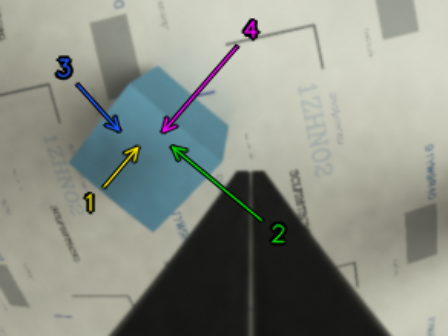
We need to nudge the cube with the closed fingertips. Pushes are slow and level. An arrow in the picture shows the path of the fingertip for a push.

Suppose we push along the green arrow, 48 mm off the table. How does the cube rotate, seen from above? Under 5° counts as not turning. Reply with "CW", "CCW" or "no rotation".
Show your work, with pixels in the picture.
The push goes from (261, 220) to (172, 147).
In the picture, it goes mostly left.
The center of mass is at (154, 144). Projected to the push's height, it's at (146, 155).
The push's line passes above the center of mass.
Pushing left, above the center of mass, turns it counterclockwise.
Answer: CCW
